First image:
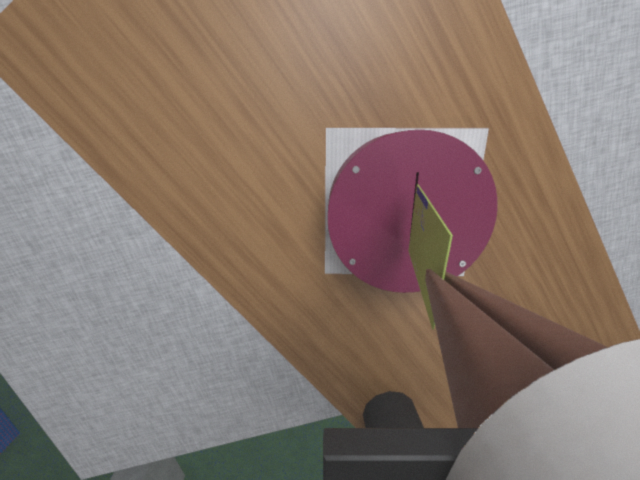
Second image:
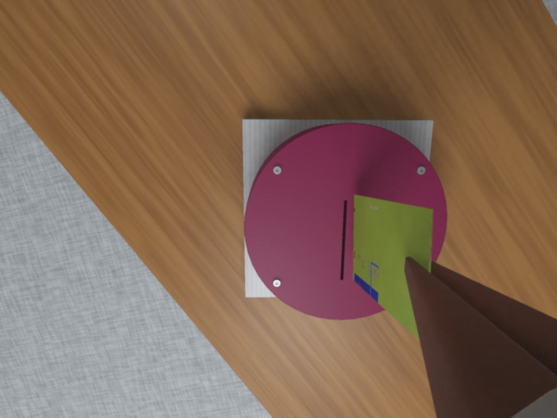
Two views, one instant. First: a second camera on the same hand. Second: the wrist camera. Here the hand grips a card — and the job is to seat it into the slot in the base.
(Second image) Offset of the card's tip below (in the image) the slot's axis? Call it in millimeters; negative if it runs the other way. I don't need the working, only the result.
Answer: -6.3

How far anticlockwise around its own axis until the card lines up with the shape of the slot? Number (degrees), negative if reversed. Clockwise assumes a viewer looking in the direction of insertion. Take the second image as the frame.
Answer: 0

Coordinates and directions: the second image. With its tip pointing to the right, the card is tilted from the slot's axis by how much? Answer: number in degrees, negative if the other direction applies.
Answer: -5

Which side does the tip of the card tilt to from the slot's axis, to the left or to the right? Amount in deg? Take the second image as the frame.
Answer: left, 5°

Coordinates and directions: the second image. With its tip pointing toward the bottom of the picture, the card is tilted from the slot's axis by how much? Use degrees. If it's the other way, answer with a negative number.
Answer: 7

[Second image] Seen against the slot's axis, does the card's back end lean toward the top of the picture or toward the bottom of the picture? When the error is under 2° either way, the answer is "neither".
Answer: up

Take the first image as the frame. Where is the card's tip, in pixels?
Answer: (413, 219)

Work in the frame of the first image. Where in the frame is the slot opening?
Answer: (414, 207)

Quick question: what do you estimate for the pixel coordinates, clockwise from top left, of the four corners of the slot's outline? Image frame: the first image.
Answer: (416, 172), (419, 172), (412, 240), (409, 240)

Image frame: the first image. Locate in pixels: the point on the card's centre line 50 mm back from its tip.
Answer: (426, 250)

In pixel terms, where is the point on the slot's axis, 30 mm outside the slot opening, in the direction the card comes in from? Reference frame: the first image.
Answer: (426, 217)

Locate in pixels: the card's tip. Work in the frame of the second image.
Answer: (354, 237)

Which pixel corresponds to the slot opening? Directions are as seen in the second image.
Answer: (343, 241)

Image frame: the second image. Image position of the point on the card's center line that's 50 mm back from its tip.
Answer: (388, 257)

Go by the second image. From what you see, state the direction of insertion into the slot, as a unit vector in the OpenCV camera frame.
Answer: [-0.03, -0.22, 0.97]

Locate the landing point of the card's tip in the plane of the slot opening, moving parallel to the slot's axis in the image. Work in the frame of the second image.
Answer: (349, 232)

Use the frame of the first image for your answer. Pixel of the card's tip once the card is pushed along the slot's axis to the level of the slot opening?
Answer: (408, 215)
